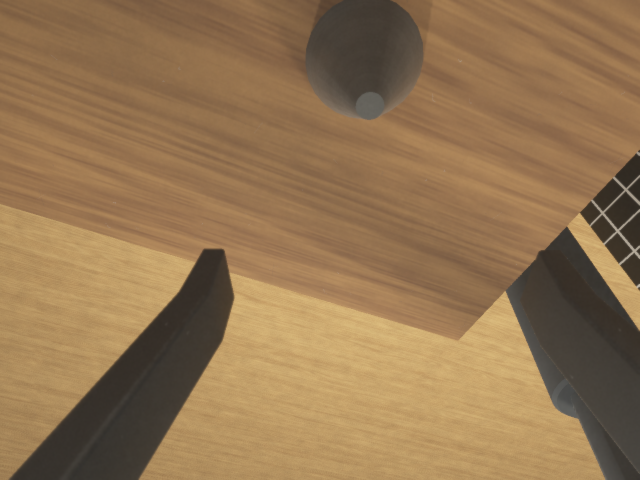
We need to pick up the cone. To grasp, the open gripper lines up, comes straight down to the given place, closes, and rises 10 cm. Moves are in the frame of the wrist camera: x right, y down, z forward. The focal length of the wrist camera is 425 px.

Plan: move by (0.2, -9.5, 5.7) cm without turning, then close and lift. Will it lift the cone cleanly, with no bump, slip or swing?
No
